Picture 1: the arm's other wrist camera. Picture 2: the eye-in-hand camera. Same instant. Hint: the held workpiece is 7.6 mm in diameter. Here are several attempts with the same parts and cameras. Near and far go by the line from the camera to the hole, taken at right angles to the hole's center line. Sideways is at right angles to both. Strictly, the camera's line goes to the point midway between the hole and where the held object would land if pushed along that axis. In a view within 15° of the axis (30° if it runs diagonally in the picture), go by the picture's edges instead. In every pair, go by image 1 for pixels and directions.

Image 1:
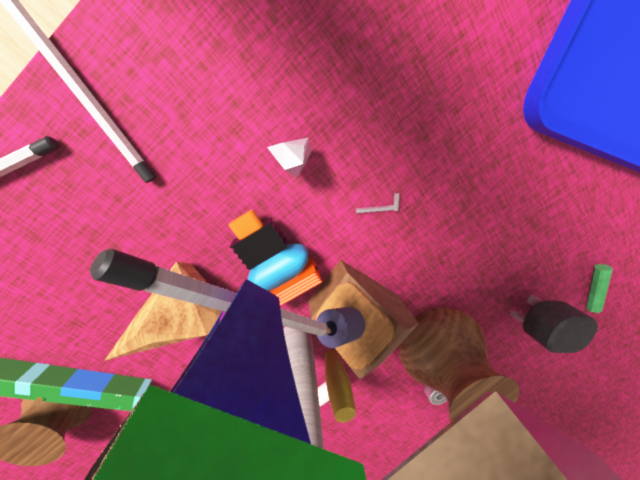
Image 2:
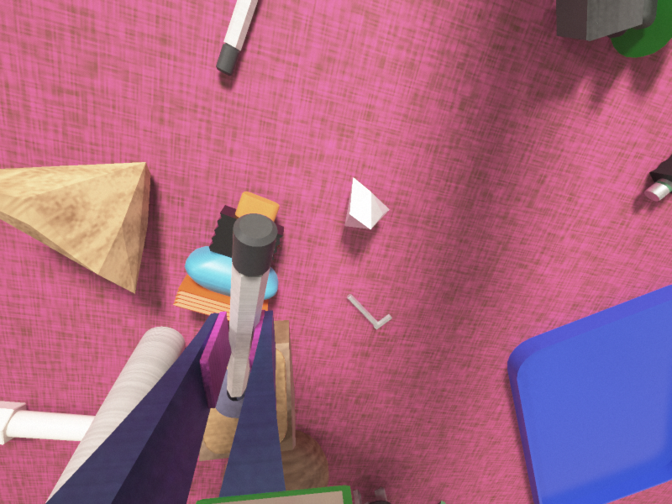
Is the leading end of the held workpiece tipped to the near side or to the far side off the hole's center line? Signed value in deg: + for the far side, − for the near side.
6

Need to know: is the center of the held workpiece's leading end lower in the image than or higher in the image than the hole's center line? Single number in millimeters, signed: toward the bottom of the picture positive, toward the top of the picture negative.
1.9

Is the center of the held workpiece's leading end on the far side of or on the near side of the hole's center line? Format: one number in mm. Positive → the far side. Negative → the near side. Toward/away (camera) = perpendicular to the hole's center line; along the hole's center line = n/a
-1.2
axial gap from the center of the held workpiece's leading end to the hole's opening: 2.2 mm

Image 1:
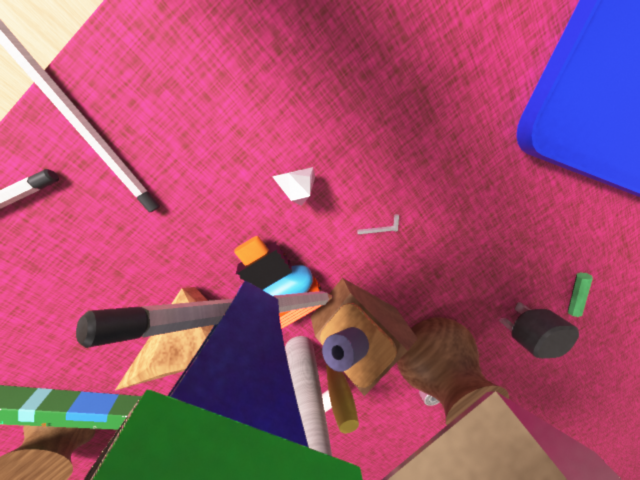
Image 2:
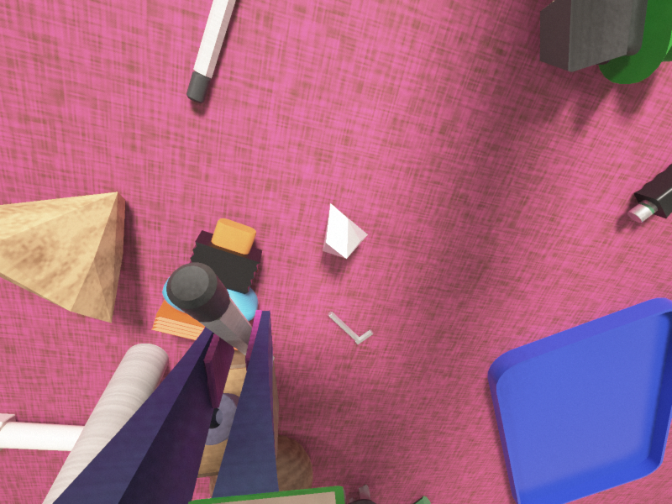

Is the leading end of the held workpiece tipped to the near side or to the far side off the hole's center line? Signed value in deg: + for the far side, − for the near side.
0

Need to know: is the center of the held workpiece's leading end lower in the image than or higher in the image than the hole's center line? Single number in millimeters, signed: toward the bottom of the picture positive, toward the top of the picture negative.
-31.1
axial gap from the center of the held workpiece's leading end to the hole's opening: 9.2 mm

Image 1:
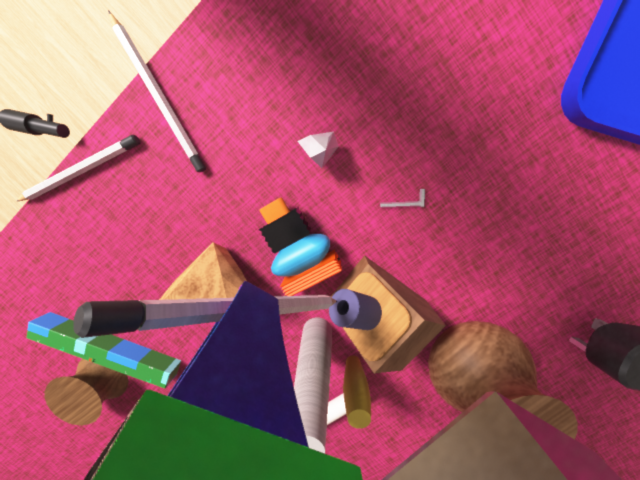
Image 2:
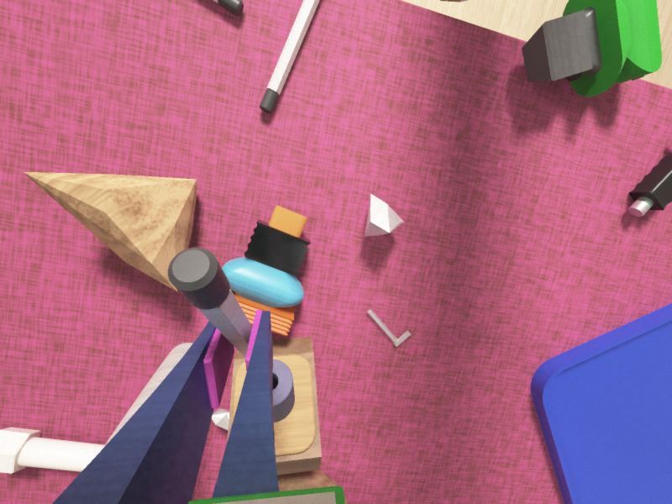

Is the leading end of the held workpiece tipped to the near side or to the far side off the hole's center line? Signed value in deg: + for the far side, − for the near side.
11

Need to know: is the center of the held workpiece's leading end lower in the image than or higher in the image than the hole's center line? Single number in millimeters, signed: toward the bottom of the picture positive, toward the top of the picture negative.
-2.7

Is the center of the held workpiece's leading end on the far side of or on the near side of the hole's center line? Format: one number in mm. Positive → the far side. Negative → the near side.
4.0
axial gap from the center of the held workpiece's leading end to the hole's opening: 1.7 mm

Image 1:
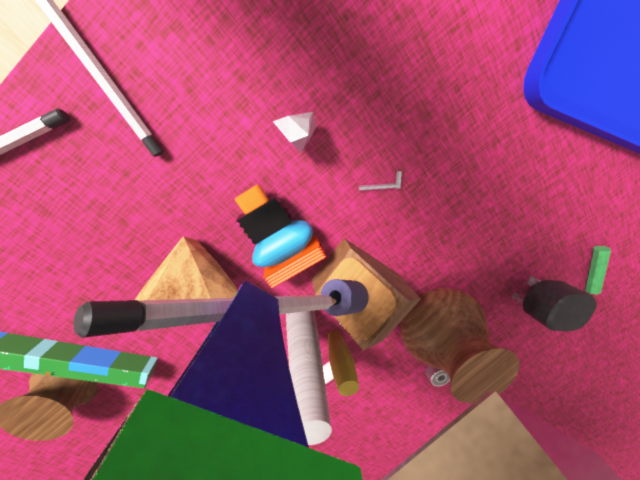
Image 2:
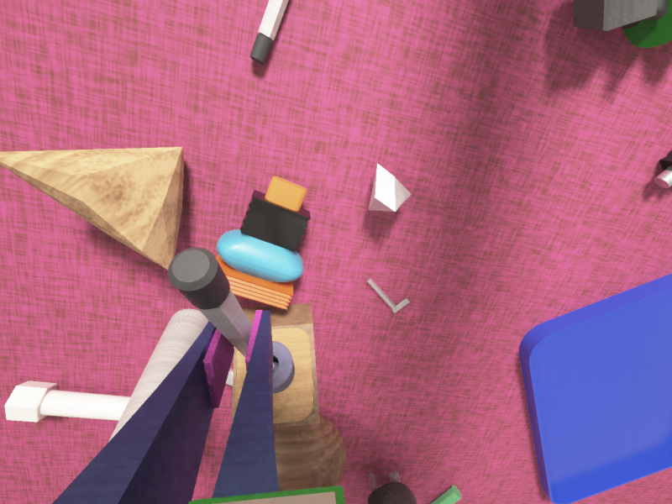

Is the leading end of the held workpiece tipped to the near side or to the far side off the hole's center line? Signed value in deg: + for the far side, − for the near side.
0

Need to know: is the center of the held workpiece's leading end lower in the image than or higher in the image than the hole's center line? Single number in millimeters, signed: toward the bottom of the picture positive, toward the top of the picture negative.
2.2

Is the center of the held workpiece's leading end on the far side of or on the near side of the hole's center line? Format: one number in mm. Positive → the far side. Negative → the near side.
-1.6
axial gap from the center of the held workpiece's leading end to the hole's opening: 1.4 mm
